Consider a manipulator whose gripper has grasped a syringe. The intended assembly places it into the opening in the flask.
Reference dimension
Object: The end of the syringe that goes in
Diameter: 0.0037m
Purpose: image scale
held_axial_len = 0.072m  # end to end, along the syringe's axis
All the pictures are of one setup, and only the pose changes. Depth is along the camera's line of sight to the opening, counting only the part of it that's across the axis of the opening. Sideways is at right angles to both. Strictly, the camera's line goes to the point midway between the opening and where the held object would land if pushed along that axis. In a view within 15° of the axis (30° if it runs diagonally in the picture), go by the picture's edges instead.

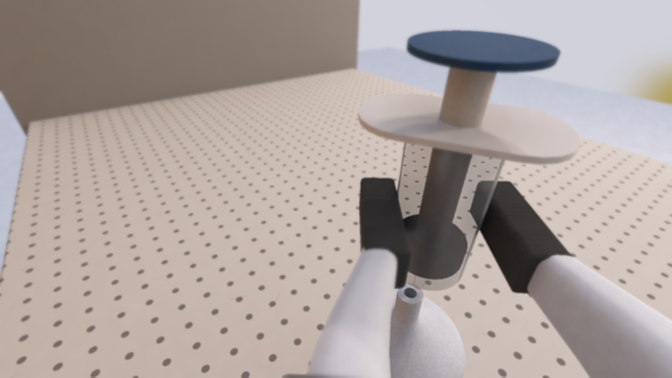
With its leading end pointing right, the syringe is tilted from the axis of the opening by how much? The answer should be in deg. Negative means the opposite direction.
-1

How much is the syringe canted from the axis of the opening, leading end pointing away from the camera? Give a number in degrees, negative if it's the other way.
3

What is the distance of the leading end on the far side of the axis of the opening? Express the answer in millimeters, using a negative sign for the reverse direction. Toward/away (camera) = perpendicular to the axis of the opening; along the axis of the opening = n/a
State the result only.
2

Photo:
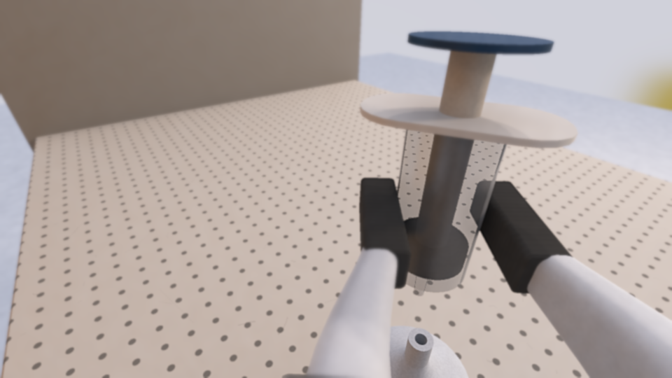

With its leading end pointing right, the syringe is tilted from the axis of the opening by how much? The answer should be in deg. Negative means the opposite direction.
0

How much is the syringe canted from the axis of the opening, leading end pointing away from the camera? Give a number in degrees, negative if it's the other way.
-2

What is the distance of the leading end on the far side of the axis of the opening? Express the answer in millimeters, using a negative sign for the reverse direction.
2

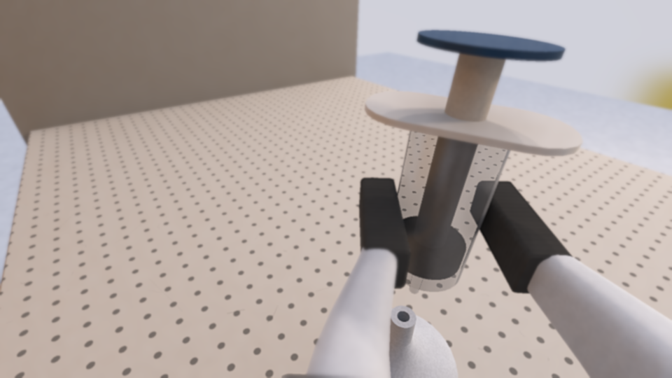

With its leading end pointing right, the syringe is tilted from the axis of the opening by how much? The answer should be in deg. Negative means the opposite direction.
-3

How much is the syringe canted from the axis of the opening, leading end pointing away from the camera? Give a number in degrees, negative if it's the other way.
-1

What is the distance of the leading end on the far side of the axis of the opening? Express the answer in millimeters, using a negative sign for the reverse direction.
3

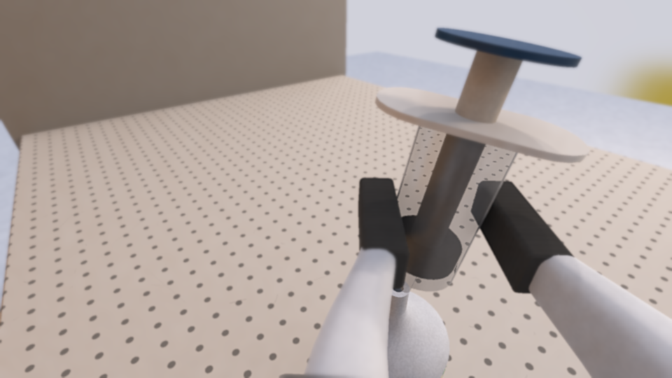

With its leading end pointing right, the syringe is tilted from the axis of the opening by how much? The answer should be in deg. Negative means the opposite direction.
-9

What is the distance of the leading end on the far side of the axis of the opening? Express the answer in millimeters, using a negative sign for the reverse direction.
-9

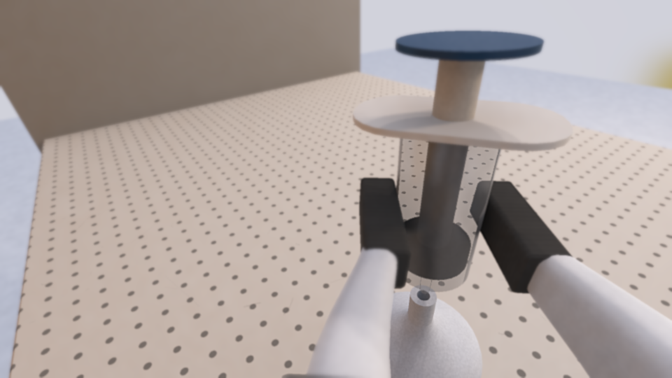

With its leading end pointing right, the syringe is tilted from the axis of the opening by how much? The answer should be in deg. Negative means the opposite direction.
0

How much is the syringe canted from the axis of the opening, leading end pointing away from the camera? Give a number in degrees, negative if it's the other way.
0

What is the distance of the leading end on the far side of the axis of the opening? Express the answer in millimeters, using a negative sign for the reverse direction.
0

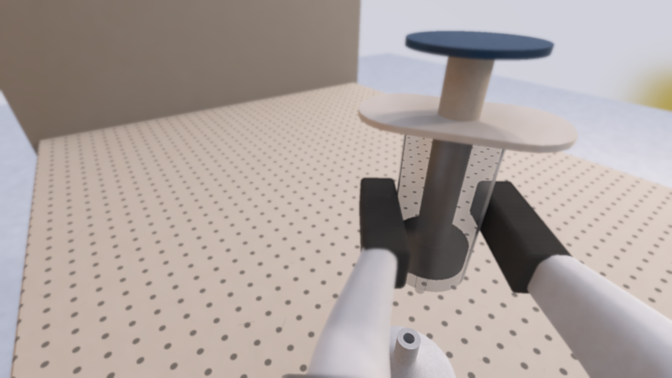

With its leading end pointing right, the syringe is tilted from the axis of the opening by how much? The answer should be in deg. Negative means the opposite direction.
0

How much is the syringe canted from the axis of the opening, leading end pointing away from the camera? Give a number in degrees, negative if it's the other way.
0

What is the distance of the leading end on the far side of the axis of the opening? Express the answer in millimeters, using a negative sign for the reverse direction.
0

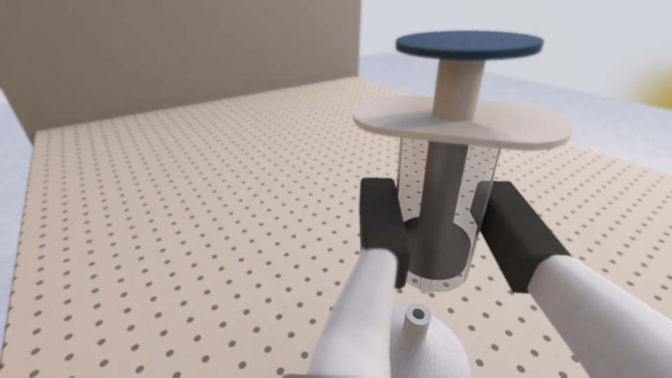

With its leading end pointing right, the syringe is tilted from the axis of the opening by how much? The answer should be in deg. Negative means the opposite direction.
3

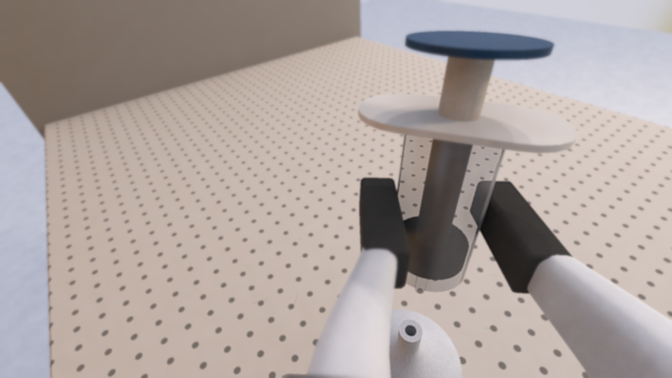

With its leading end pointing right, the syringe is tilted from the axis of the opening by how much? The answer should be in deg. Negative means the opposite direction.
-1

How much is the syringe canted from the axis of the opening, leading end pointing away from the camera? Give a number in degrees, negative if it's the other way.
-9

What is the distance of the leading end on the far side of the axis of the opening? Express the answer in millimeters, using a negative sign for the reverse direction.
1
